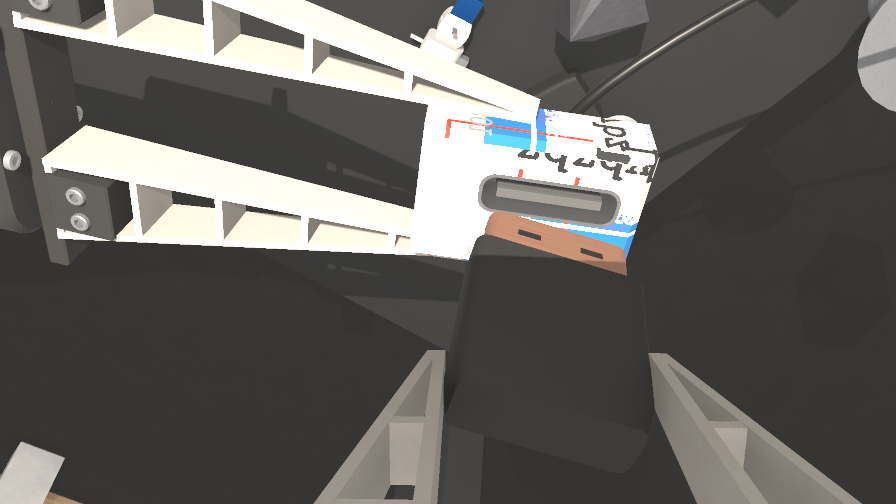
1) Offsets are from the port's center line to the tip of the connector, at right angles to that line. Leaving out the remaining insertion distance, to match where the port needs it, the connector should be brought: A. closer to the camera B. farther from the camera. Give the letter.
A
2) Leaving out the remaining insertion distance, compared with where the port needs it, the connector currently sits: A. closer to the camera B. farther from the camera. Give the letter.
B
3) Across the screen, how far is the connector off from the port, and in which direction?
0.6 mm to the right
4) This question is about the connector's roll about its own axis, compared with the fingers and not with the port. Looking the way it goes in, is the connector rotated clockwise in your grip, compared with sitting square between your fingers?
Yes
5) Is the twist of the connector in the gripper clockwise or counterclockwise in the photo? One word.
clockwise
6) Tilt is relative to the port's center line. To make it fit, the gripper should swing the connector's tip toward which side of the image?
Left
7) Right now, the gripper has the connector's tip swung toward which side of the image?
Right
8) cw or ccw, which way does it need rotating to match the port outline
ccw
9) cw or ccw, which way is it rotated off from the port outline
cw
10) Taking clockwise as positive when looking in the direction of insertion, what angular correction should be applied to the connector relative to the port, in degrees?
-8°
